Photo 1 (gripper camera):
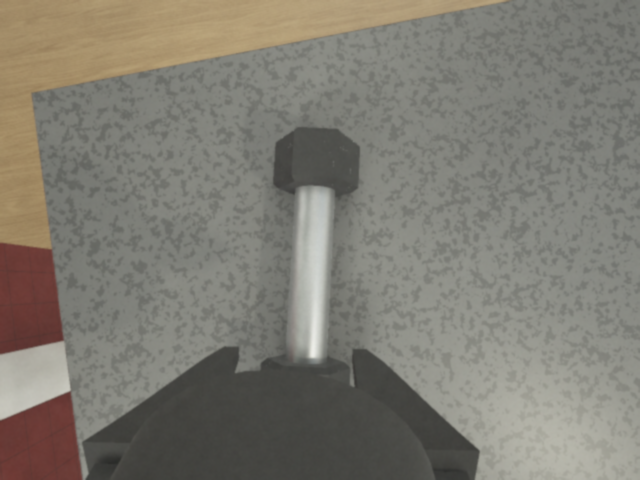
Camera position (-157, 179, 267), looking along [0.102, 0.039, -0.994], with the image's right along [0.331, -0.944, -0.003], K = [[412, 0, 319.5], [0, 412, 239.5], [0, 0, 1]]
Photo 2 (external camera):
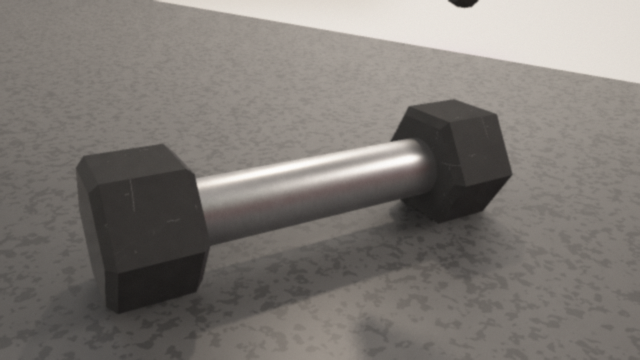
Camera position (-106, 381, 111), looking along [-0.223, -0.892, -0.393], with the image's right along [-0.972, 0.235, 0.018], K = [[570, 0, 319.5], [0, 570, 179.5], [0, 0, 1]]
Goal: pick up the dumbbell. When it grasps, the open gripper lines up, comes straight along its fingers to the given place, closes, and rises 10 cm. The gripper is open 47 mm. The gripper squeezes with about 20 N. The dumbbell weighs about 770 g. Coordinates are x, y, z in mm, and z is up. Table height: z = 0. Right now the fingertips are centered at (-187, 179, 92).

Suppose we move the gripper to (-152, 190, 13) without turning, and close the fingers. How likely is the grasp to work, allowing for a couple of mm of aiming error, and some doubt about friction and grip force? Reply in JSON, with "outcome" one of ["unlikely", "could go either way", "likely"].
{"outcome": "likely"}

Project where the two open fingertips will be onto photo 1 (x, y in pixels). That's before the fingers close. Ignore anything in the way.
(267, 270) and (344, 271)

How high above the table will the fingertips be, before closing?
13 mm

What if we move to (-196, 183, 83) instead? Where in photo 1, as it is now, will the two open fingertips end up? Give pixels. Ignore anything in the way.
(227, 365) and (335, 367)

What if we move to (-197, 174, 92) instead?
(243, 379) and (357, 381)
